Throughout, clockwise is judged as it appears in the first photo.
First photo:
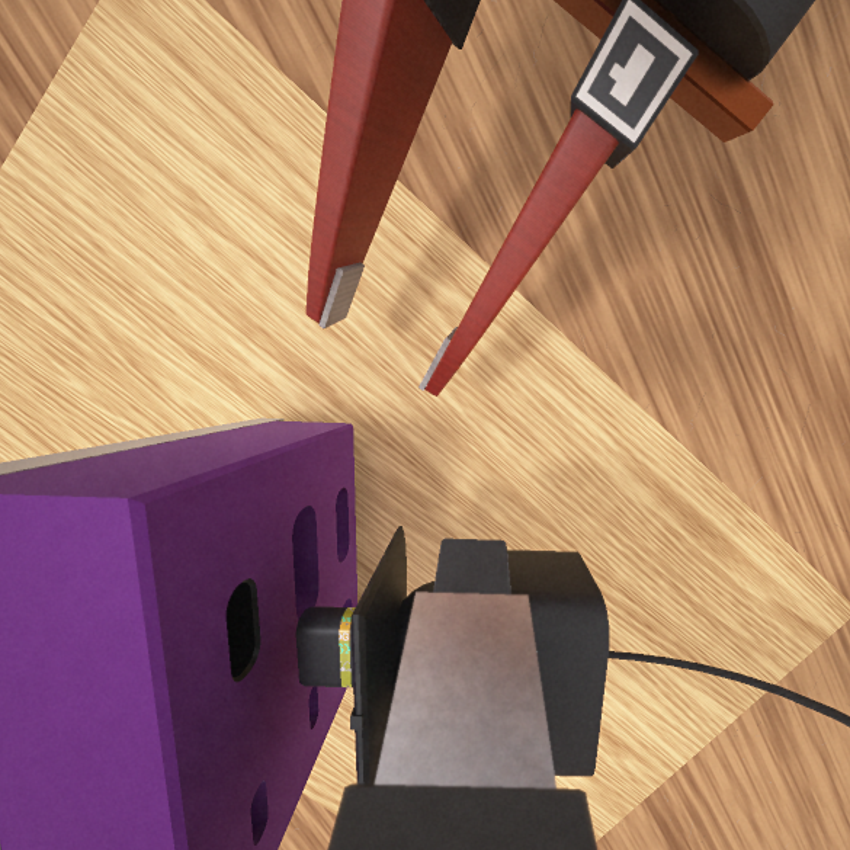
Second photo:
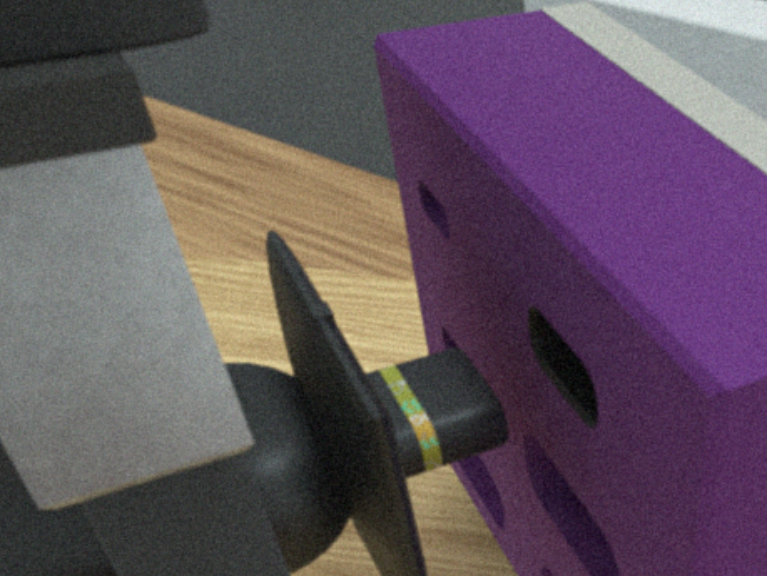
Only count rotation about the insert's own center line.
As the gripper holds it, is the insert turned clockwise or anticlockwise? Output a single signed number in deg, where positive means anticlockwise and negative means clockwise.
-12

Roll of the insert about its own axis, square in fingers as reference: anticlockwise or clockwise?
clockwise
